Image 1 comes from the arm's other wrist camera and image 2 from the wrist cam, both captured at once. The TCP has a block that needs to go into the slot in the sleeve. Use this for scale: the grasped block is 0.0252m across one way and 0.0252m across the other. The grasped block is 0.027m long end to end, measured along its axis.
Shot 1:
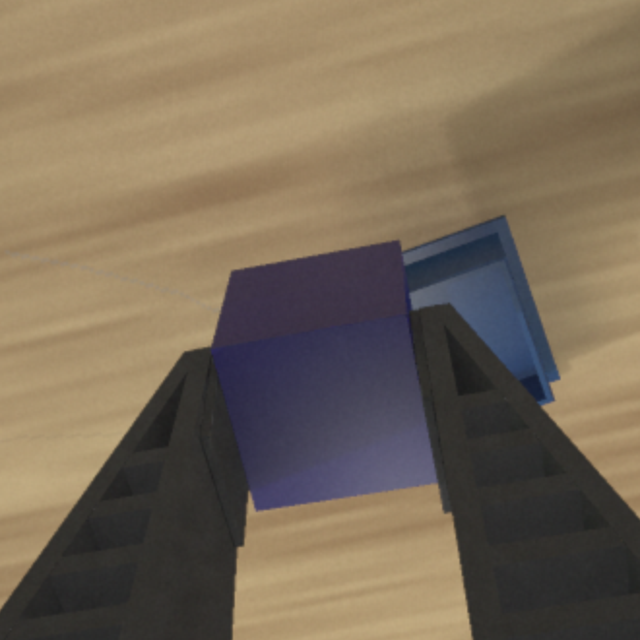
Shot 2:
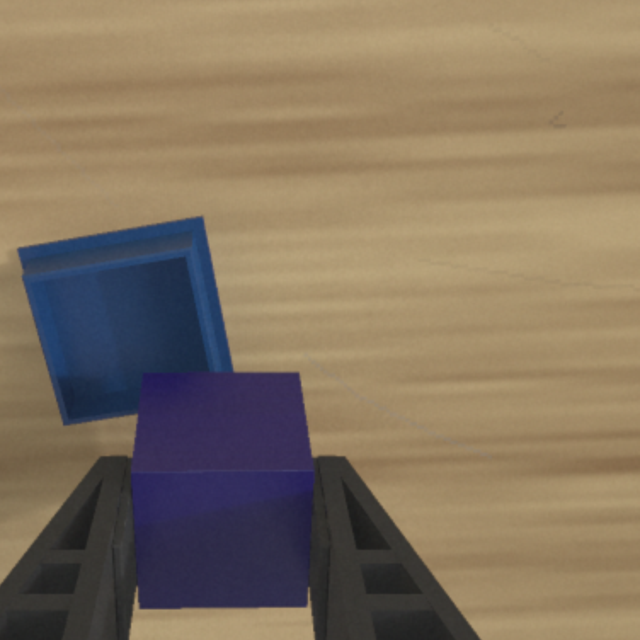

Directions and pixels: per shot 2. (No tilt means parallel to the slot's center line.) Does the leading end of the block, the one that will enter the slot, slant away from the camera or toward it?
toward

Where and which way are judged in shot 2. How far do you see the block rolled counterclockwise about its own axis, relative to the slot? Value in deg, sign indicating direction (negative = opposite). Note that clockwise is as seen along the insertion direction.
-10.2

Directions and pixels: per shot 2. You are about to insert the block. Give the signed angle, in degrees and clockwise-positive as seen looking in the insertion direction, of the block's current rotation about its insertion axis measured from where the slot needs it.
+10.2°

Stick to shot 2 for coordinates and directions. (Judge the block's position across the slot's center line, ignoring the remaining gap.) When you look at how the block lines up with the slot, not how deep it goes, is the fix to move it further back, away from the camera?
No

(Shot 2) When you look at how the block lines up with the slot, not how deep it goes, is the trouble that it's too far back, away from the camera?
Yes
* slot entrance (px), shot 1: [446, 361]
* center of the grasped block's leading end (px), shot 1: [331, 331]
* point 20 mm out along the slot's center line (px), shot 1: [459, 429]
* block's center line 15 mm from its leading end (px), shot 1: [329, 376]
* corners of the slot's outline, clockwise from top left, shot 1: [342, 322], [500, 266], [546, 398], [398, 447]
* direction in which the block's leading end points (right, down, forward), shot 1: [0.03, -0.47, 0.88]
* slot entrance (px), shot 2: [124, 341]
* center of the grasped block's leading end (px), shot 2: [221, 436]
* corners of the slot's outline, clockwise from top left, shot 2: [30, 282], [185, 256], [214, 396], [68, 419]
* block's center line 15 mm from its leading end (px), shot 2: [222, 491]
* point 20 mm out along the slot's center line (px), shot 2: [111, 395]
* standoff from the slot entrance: 8.4 mm
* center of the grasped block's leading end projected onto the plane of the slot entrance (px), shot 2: [222, 412]
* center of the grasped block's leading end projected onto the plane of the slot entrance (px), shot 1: [331, 306]

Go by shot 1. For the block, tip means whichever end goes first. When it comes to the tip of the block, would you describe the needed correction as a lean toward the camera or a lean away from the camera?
Toward

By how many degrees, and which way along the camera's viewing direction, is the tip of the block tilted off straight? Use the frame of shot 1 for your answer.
4.4° away from the camera

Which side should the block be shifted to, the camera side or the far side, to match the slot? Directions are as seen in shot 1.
The far side, 12.5 mm.

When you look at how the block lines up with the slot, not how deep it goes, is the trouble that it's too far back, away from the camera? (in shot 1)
No
